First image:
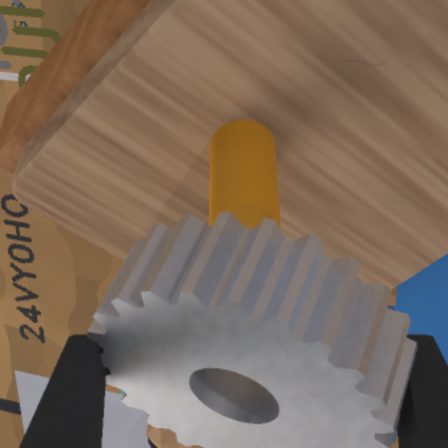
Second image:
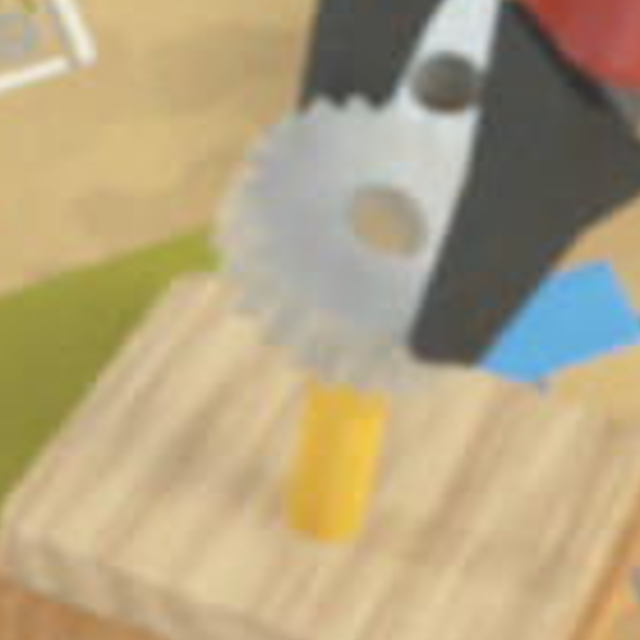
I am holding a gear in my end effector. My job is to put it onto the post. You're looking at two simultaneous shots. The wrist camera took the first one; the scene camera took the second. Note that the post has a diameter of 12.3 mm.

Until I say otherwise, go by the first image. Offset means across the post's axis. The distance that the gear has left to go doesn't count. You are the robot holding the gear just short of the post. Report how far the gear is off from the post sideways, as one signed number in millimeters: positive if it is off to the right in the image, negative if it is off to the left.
+2.7 mm
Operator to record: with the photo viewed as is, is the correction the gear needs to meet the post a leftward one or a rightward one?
Leftward
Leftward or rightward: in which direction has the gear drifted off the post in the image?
Rightward
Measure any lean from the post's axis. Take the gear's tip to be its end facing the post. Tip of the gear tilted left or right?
Right
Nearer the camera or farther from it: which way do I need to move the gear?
Farther from it.
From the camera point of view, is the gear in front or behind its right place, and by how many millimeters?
In front, 1.6 mm
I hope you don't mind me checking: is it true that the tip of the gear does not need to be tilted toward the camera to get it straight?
Yes
